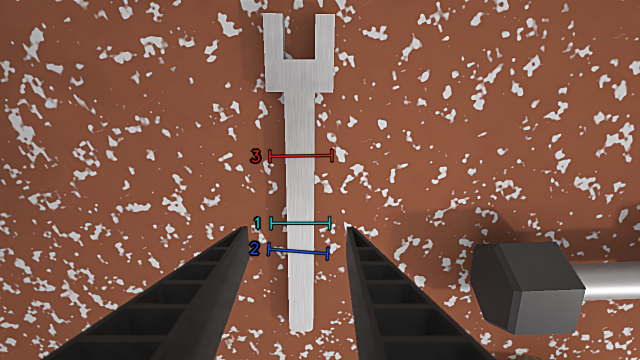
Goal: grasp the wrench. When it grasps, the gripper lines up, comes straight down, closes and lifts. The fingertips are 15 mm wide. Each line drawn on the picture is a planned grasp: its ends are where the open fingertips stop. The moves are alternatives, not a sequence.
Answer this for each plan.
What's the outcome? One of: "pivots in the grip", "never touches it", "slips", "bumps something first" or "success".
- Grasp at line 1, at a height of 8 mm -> success
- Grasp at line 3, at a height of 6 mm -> success
